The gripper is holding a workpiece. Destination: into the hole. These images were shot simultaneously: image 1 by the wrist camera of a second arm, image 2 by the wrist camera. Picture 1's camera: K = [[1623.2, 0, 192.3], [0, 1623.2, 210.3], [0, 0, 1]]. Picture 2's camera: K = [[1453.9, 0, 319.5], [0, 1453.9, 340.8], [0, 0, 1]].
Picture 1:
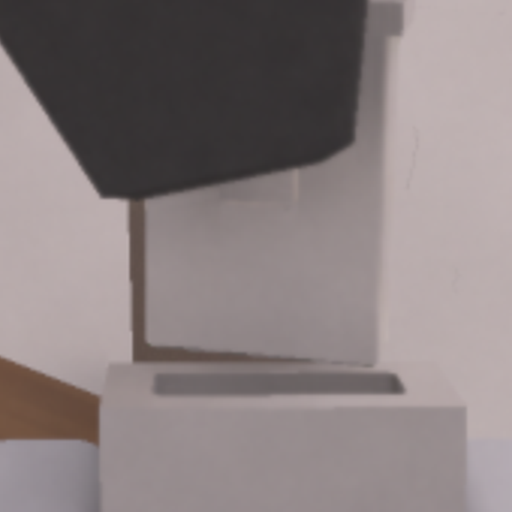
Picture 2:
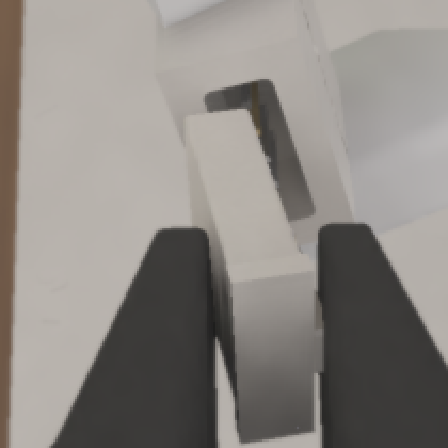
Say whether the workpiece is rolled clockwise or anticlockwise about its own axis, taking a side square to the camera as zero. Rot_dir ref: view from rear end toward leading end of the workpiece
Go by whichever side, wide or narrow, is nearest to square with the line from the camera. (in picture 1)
clockwise

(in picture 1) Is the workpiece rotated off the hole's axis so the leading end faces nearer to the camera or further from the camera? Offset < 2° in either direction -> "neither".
further

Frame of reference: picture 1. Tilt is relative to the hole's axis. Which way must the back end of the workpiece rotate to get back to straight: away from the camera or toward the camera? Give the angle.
Away from the camera, 10°

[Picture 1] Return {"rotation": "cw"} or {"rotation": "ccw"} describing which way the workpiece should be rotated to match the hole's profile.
{"rotation": "ccw"}

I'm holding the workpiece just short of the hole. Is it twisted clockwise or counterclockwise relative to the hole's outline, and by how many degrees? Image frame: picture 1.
Clockwise, 14 degrees.

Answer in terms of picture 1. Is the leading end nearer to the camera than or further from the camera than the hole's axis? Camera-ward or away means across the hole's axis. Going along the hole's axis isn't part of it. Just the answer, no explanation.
further
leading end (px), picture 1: [267, 342]
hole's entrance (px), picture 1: [277, 383]
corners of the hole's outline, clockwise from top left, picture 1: [153, 373], [395, 372], [408, 394], [152, 395]
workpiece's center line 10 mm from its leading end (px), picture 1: [270, 194]
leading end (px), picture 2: [219, 183]
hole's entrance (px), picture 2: [261, 157]
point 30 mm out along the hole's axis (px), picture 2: [277, 414]
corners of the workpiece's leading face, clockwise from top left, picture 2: [182, 114], [248, 105], [254, 247], [193, 256]
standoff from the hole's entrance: 2 mm
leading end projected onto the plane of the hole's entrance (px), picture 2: [219, 171]
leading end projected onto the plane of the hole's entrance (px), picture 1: [267, 369]
